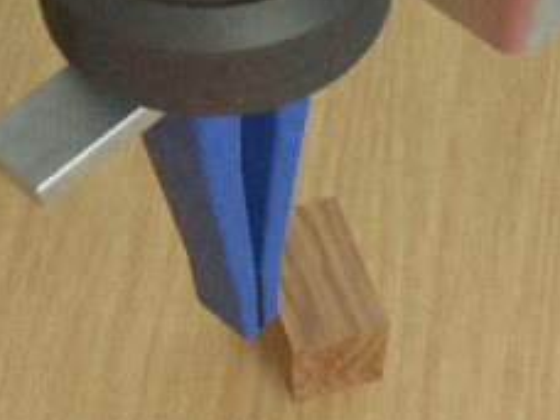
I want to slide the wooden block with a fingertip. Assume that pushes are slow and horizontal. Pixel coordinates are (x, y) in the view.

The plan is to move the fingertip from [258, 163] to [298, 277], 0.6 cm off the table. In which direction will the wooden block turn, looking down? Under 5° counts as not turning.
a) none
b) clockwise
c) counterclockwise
a
